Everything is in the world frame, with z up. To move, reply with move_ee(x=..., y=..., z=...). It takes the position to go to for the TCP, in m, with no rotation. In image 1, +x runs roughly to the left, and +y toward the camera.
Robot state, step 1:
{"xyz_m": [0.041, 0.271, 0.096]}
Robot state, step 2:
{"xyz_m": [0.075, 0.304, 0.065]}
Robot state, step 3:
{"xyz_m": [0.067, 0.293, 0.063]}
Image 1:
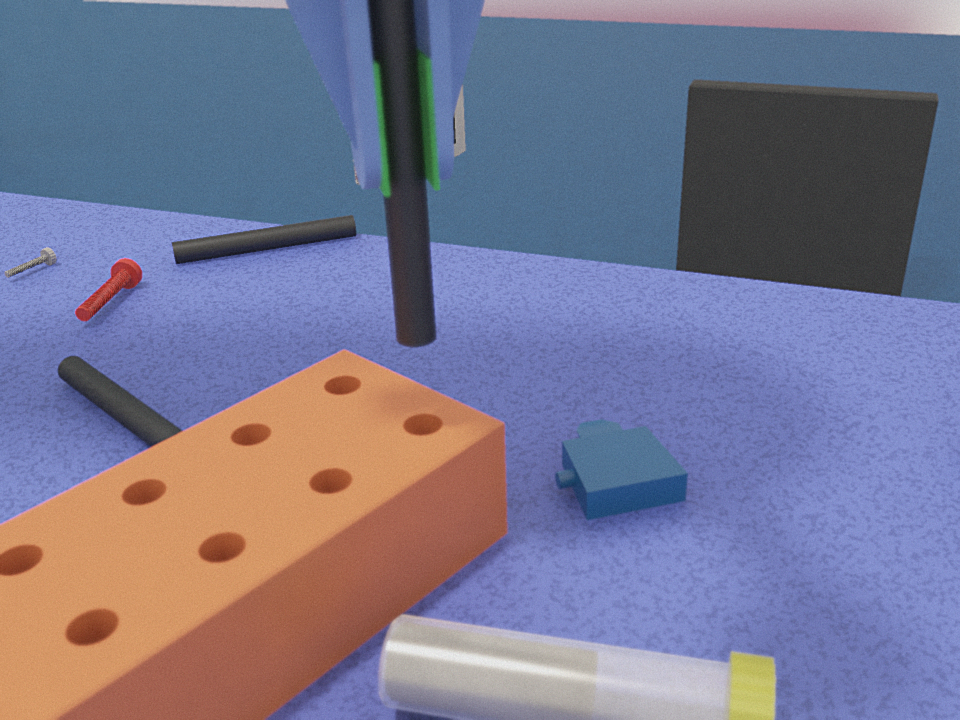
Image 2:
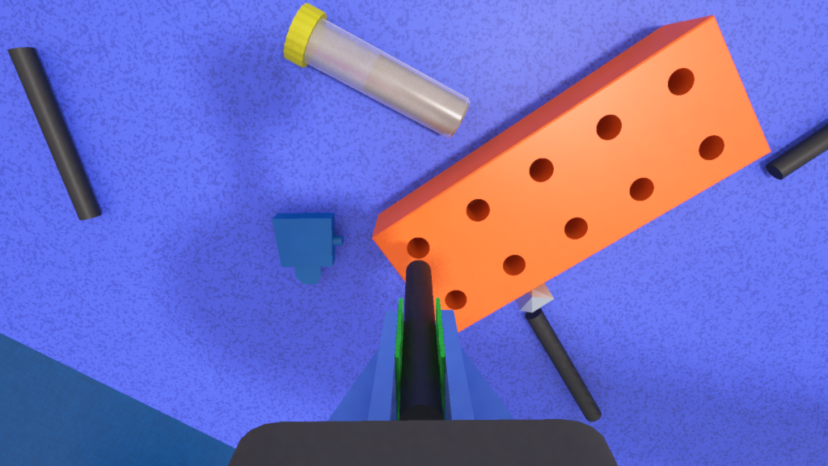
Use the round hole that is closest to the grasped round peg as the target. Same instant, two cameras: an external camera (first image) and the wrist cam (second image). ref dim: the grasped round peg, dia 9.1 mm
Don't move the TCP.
move_ee(x=0.067, y=0.293, z=0.063)
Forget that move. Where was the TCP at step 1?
[0.041, 0.271, 0.096]
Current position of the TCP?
[0.067, 0.293, 0.063]
